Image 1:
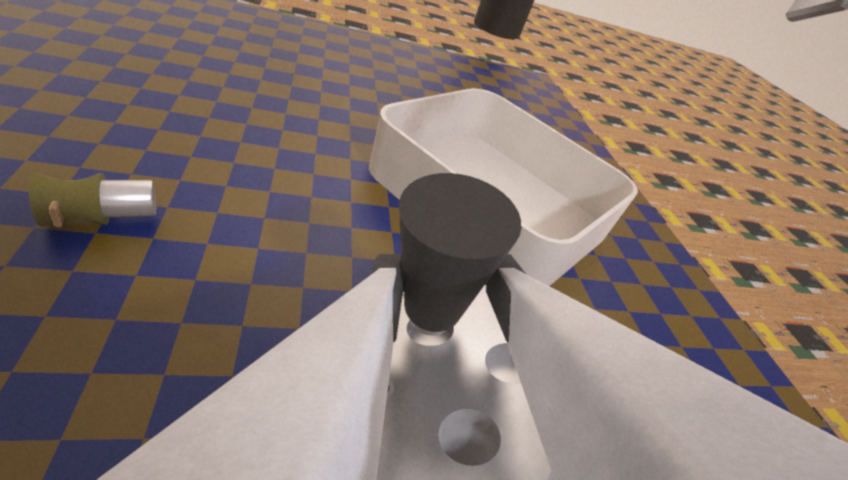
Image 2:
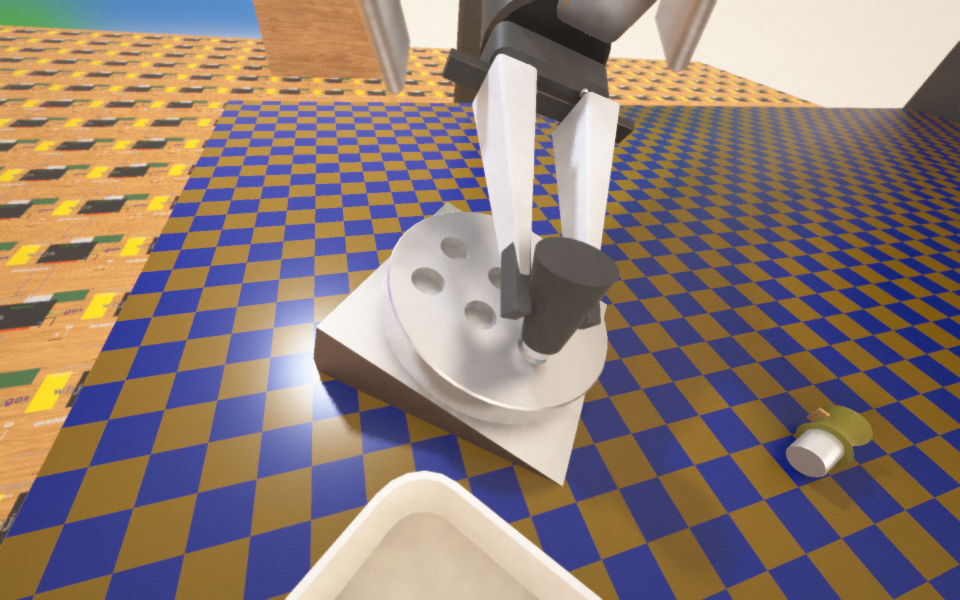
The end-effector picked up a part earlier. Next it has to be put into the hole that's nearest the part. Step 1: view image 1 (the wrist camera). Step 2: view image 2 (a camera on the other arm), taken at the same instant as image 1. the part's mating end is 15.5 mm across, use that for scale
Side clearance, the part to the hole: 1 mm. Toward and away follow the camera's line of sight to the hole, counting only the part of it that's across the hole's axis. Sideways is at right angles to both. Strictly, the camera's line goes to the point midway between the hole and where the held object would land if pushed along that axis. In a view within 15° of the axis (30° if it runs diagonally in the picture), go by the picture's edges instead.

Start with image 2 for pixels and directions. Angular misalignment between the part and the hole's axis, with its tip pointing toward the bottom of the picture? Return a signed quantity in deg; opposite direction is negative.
15.8

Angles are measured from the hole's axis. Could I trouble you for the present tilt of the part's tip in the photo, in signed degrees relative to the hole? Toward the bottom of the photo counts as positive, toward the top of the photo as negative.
+15.8°

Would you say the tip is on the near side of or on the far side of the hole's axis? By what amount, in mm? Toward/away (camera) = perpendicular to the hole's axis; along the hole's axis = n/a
Near side, 1.0 mm

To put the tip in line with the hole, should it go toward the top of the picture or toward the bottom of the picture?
Up

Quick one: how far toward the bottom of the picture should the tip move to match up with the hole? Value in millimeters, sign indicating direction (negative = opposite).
-1.3

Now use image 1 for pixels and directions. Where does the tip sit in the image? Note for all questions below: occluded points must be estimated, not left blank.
(429, 317)

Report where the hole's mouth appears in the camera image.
(430, 327)

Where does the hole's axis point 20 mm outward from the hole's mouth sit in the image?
(430, 284)

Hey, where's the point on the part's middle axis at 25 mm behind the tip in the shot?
(442, 274)

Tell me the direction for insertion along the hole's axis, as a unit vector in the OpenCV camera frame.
[0.00, 0.84, 0.54]

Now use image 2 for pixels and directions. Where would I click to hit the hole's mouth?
(533, 348)

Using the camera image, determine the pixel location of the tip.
(537, 348)

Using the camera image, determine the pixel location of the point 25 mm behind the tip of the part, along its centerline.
(554, 310)

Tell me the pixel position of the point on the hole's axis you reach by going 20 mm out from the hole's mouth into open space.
(554, 327)

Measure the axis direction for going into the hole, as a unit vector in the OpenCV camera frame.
[-0.37, 0.57, 0.73]

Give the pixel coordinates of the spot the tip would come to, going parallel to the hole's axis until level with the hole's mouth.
(534, 351)

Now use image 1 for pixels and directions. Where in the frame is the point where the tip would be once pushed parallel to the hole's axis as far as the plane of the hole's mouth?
(429, 324)
